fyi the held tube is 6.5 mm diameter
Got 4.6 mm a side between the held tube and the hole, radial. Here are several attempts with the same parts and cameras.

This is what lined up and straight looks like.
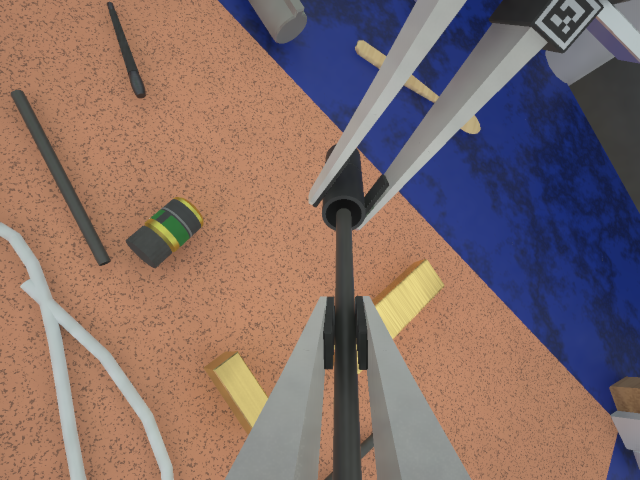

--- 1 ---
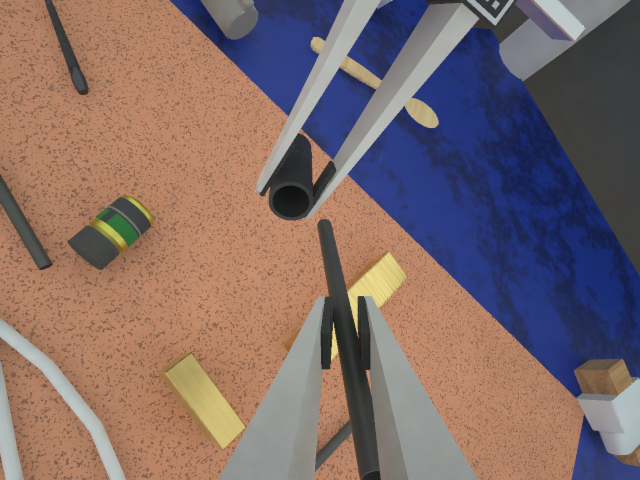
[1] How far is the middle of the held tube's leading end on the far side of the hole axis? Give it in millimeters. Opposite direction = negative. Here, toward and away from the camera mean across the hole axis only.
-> 12.0

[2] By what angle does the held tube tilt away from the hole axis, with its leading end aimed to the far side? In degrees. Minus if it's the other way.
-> 4

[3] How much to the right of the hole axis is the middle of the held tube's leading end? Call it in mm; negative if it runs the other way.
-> 14.4

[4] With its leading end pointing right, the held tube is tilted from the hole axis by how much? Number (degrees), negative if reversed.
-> -3

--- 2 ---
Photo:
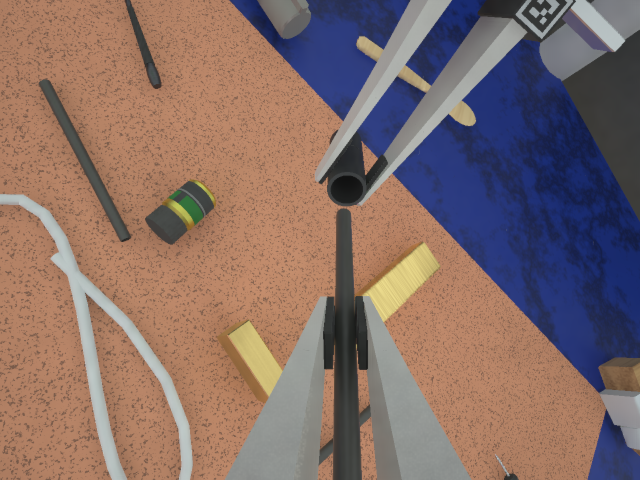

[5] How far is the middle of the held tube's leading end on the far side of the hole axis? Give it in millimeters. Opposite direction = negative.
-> -0.6

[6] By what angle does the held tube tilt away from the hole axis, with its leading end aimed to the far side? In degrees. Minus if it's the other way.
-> 0

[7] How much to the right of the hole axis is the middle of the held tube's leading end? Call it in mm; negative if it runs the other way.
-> -1.7

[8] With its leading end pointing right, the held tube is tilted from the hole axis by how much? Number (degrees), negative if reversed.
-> 0

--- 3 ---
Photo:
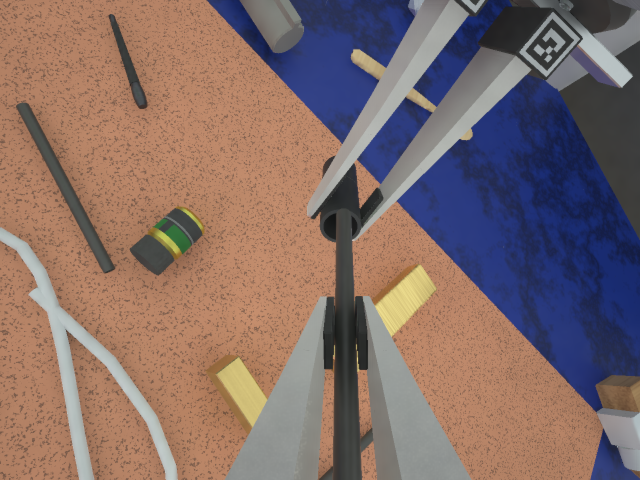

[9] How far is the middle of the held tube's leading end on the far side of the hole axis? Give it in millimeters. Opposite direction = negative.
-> -9.4

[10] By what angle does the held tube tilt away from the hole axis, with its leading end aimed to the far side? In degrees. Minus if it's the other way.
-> 0

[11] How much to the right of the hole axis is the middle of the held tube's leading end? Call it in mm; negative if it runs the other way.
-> 1.6

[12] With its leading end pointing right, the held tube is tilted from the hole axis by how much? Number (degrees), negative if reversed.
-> 1

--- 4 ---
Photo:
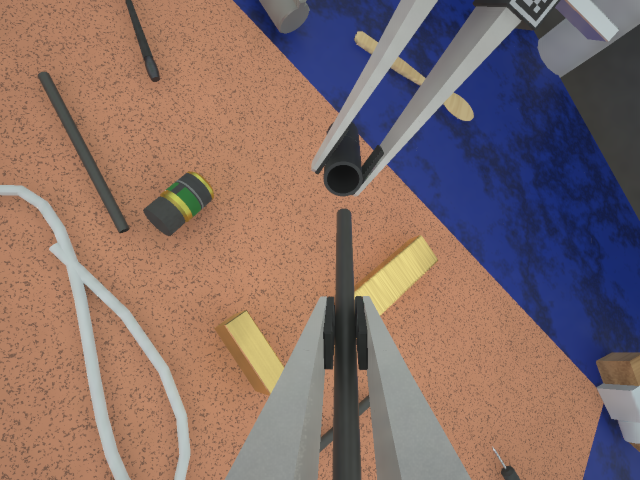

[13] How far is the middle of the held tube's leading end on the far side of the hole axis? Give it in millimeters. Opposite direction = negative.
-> 2.8

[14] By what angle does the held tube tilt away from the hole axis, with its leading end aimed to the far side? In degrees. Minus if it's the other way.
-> 0

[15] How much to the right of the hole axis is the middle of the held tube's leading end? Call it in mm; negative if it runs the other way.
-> 0.2

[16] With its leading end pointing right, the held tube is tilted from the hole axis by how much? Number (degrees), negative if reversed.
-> 0
